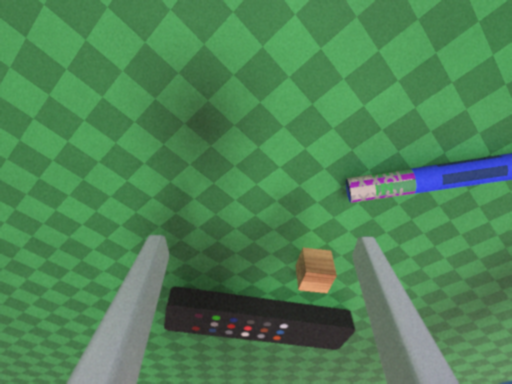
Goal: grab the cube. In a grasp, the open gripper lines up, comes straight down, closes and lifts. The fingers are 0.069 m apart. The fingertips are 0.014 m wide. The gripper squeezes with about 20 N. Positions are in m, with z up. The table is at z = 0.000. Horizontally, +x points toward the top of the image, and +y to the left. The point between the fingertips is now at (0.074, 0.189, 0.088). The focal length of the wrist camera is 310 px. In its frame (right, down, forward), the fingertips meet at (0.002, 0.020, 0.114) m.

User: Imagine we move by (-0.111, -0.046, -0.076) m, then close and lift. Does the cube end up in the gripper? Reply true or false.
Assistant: true

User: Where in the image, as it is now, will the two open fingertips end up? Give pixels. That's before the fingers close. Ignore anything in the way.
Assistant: (273, 264) and (361, 265)

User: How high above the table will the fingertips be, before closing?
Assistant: 0.012 m

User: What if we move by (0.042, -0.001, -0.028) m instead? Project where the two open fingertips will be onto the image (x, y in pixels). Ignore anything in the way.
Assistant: (165, 104) and (361, 106)

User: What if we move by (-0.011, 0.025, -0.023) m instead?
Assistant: (126, 222) and (280, 223)

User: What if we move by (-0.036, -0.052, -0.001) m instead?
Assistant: (299, 297) and (454, 298)

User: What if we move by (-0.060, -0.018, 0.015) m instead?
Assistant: (223, 358) and (375, 359)

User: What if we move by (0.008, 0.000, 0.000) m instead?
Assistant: (162, 230) and (359, 231)

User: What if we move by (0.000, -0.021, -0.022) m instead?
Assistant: (228, 205) and (391, 206)

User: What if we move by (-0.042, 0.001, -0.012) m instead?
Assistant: (187, 283) and (329, 284)
